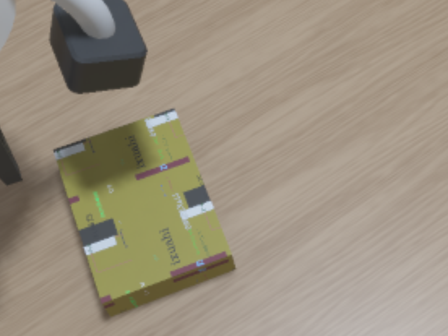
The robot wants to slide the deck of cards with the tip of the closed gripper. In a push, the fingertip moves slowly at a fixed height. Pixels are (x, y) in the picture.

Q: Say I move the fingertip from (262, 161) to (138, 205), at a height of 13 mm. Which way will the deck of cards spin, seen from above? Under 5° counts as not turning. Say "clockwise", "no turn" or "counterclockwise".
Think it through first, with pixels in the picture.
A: In the picture, it goes mostly left.
The center of mass is at (143, 208).
The push's line passes through the center of mass.
Pushing left, through the center of mass, slides it with almost no turn.
Answer: no turn
